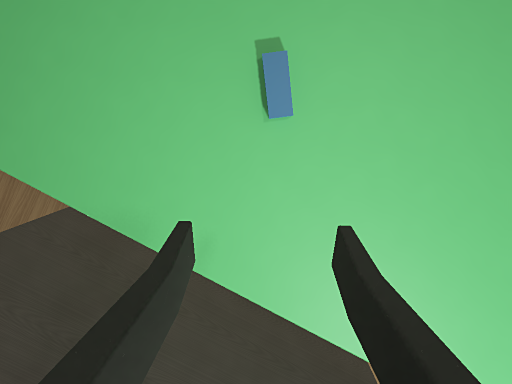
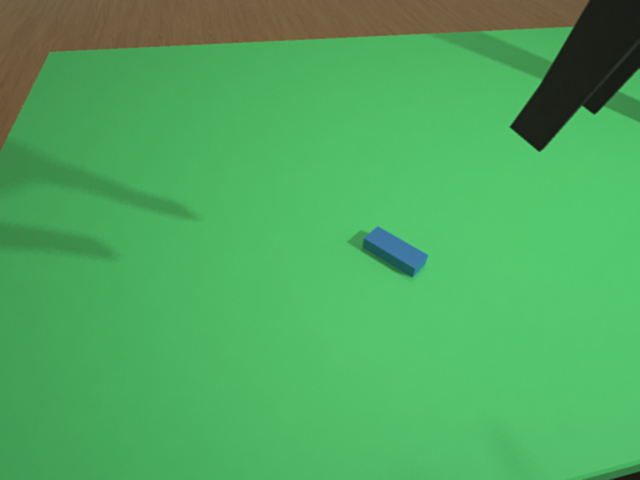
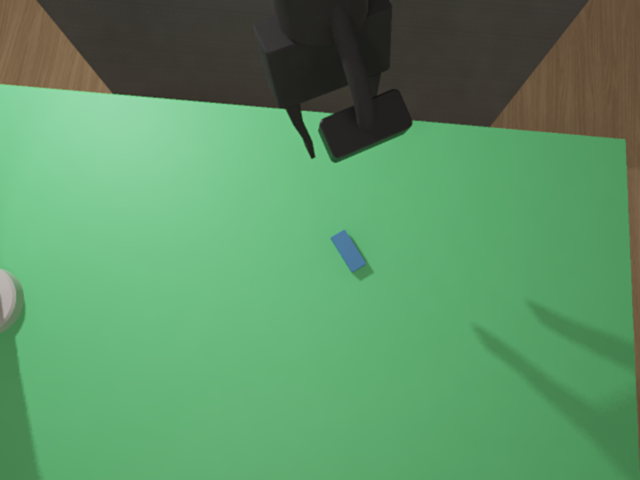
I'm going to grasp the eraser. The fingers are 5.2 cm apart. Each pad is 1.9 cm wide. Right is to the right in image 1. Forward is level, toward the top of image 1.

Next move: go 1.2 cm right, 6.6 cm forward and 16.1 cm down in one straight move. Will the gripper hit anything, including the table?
No
